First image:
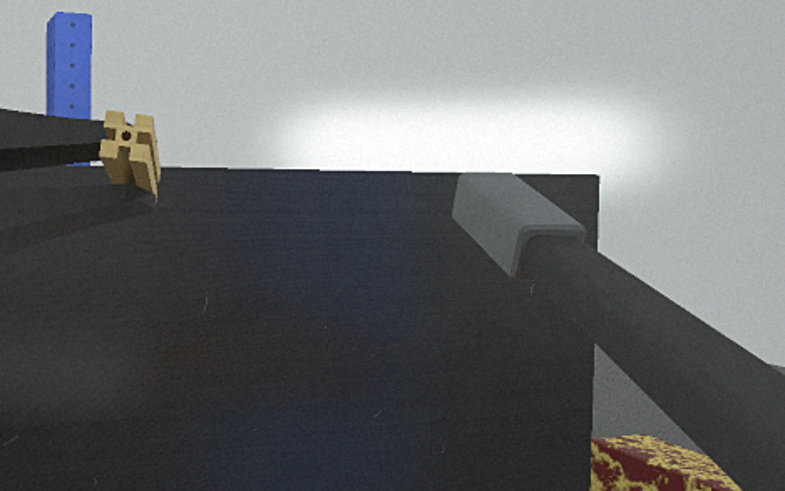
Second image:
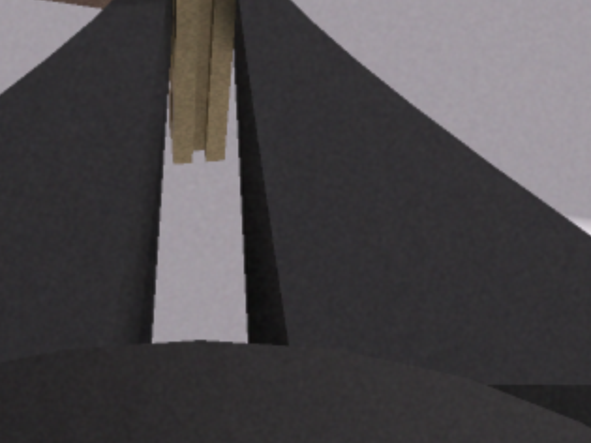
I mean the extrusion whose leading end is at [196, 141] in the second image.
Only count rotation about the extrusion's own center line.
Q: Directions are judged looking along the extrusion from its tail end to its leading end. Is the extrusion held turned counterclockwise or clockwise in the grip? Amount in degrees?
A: 7 deg counterclockwise
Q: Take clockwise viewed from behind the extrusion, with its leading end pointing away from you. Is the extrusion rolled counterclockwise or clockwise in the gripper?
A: counterclockwise
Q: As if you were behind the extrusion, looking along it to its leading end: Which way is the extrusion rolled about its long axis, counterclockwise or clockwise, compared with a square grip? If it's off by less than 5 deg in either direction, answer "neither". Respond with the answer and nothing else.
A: counterclockwise
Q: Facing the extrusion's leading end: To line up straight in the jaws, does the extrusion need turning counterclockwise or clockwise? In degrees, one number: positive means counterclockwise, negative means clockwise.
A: 7
